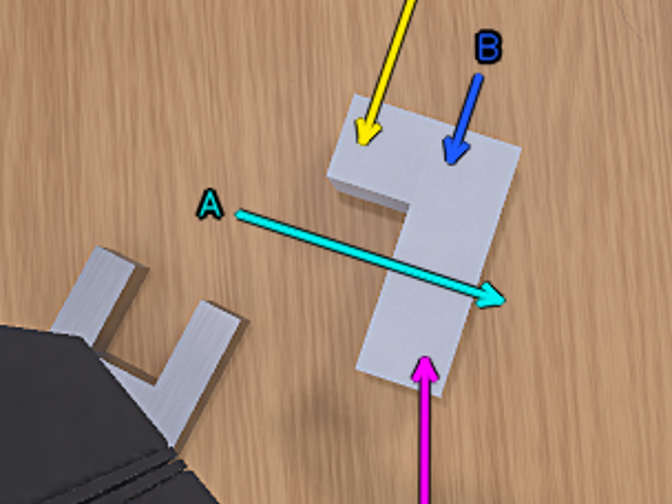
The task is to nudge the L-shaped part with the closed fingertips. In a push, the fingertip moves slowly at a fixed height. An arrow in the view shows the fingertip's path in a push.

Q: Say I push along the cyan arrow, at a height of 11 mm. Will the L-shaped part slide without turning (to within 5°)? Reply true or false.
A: false
